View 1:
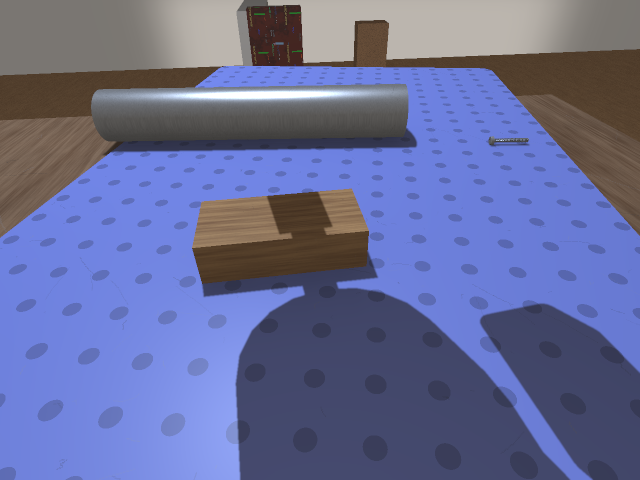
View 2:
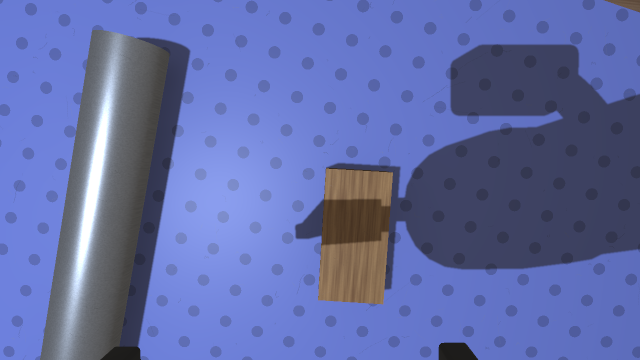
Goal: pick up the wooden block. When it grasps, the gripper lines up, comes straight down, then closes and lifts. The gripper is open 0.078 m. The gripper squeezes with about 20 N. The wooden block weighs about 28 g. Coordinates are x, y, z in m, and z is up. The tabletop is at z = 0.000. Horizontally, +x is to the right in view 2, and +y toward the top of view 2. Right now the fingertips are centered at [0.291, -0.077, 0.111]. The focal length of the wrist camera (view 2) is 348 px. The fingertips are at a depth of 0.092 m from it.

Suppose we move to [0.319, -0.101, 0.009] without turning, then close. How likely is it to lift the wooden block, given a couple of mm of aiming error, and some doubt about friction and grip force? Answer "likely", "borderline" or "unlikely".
borderline

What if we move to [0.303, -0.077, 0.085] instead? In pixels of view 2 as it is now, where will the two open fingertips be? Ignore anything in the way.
[216, 315] and [448, 312]

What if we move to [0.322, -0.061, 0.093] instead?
[269, 274] and [520, 270]

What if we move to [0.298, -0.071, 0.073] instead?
[212, 284] and [423, 281]
